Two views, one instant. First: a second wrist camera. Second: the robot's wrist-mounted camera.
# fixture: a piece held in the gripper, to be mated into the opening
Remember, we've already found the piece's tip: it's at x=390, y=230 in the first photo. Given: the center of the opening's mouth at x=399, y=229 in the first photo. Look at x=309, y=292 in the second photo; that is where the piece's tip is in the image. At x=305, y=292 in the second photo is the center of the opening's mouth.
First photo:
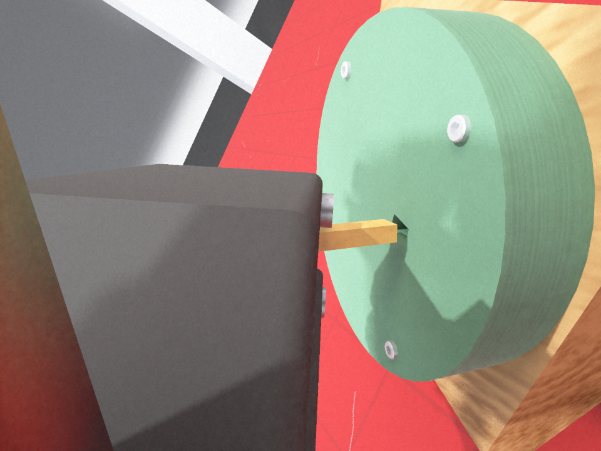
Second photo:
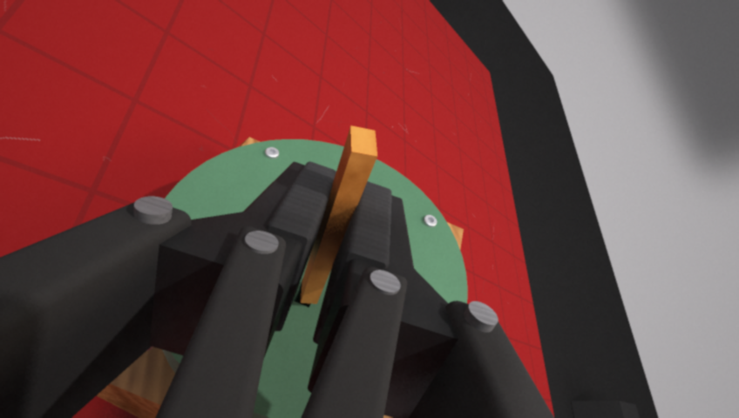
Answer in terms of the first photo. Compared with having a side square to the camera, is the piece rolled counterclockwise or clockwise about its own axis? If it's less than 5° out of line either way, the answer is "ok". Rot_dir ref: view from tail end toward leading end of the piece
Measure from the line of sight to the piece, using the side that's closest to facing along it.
clockwise
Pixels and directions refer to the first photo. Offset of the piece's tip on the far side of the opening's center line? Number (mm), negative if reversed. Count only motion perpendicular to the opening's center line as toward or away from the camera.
-2
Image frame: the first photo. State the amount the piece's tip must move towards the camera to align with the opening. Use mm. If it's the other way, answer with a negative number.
-2
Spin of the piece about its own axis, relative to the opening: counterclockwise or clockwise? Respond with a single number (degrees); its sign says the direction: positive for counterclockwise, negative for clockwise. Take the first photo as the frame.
20.1
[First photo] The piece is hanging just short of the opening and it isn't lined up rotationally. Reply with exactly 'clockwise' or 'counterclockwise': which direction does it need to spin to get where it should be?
clockwise
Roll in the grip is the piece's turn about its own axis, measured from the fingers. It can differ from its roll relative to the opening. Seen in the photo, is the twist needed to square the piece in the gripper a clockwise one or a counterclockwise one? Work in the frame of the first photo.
It's a clockwise twist.
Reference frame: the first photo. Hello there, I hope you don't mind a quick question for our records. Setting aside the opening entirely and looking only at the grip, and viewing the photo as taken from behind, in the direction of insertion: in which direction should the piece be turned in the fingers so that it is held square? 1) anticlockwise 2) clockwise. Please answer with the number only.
2
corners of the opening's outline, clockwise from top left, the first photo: x=394, y=213, x=408, y=229, x=404, y=246, x=390, y=230
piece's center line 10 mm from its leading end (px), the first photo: x=355, y=234
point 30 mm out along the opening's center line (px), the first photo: x=291, y=241
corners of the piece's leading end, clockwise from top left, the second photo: x=302, y=280, x=317, y=282, x=316, y=304, x=300, y=302
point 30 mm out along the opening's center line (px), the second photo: x=325, y=236
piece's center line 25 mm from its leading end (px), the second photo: x=326, y=244
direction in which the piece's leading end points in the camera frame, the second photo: [-0.28, 0.63, 0.73]
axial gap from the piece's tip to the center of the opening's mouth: 4 mm
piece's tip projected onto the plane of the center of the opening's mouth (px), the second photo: x=307, y=297
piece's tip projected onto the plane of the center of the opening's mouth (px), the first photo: x=402, y=229
